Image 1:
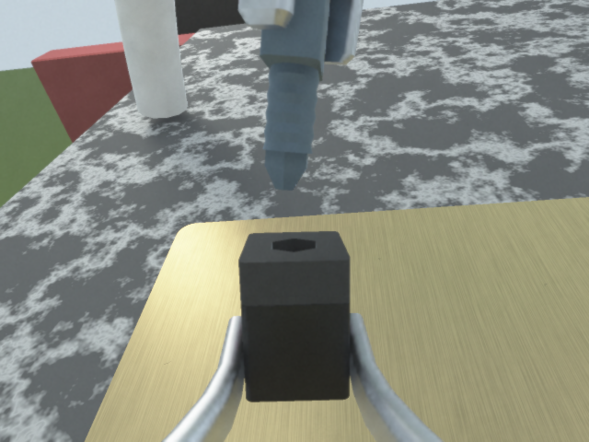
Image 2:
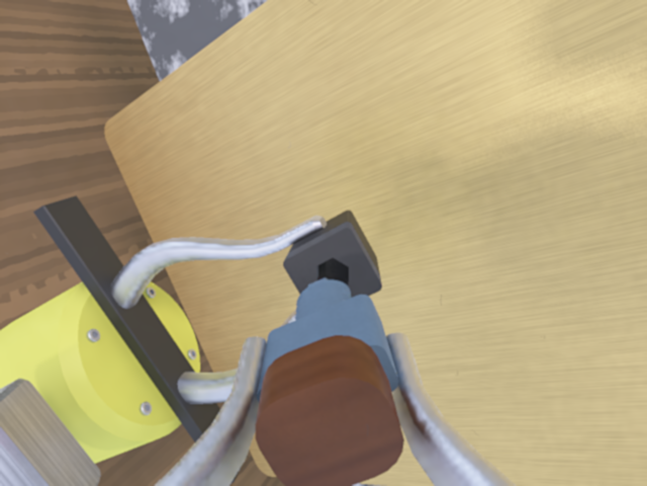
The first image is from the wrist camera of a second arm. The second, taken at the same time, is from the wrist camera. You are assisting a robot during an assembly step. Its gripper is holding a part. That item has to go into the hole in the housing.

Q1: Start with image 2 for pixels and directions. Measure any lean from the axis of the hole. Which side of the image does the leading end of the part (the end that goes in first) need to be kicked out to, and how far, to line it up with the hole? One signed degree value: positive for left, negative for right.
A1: -6°
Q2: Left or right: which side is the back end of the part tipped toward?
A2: Right
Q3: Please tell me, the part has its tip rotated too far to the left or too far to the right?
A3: Too far to the left.
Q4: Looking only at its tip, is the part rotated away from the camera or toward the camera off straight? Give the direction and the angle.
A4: Toward the camera, 4°
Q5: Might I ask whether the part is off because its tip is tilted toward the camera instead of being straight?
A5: Yes
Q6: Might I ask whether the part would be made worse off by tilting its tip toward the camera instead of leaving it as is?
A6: Yes
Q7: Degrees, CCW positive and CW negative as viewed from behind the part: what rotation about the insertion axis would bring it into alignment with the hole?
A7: 6°
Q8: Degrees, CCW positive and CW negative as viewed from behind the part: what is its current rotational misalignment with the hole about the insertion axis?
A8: -6°
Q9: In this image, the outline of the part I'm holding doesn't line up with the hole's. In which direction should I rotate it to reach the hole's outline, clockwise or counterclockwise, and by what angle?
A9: Counterclockwise, 6°.
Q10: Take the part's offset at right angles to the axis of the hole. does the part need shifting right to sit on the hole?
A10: yes
